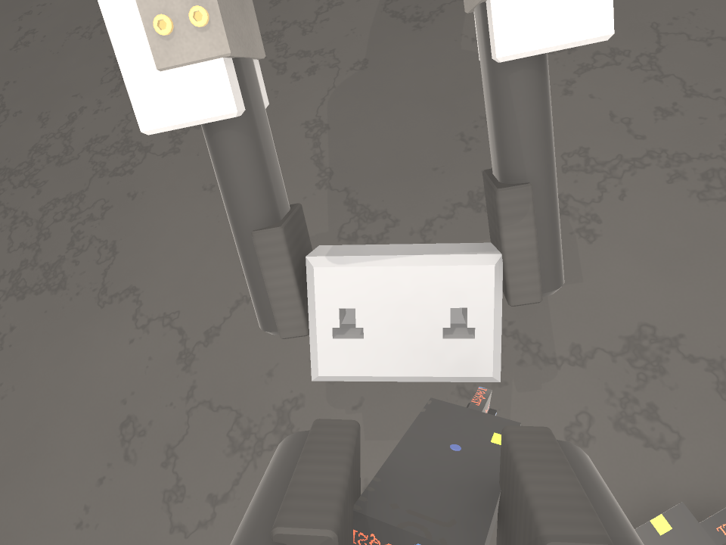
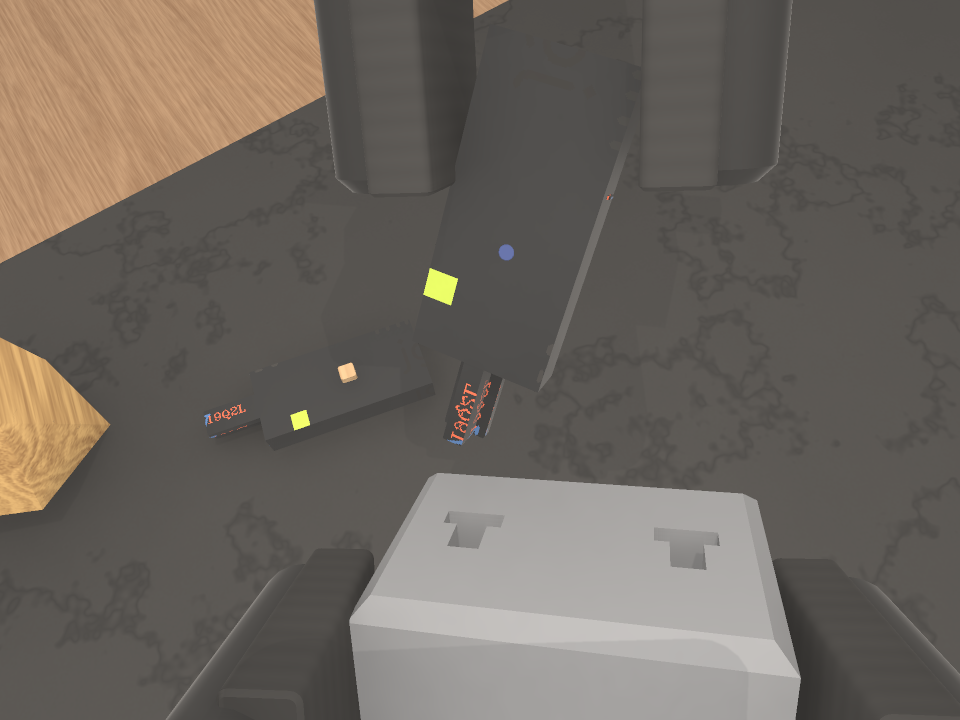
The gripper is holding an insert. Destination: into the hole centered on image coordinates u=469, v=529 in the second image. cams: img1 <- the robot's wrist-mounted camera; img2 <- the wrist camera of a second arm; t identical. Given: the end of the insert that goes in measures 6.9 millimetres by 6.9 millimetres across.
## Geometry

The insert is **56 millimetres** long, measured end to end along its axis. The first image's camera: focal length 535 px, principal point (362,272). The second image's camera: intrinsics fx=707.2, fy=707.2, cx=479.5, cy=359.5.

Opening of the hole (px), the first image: (458,323)
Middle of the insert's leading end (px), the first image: (483,400)
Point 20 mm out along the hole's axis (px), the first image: (467,350)
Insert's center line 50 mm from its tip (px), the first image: (422,527)
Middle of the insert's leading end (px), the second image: (460,433)
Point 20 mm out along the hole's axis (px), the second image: (460,389)
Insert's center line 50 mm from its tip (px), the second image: (558,101)
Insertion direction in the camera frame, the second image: [0.06, 0.93, 0.35]
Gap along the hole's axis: 5 mm
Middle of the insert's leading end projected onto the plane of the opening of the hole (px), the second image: (462,460)
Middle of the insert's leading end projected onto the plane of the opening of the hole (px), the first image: (481,392)
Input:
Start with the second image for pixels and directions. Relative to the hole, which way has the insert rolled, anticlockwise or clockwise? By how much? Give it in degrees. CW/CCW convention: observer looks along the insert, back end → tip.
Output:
Clockwise, 8 deg
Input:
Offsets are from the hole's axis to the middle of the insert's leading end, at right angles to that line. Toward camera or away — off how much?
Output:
19 mm away from the camera.
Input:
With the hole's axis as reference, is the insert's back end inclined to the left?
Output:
No
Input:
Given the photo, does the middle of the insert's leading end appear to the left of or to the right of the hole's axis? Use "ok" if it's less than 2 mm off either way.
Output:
ok
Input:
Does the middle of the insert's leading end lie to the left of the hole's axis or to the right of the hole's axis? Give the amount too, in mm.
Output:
0 mm
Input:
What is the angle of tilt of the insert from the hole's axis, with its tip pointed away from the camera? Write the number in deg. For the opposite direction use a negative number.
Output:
5
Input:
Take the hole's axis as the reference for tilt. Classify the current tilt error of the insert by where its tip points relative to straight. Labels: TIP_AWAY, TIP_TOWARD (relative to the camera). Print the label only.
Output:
TIP_AWAY
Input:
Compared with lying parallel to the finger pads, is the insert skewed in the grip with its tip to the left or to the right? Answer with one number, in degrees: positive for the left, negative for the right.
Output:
18
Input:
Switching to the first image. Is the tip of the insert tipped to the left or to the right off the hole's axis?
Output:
Right
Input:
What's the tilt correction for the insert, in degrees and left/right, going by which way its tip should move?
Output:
18° left
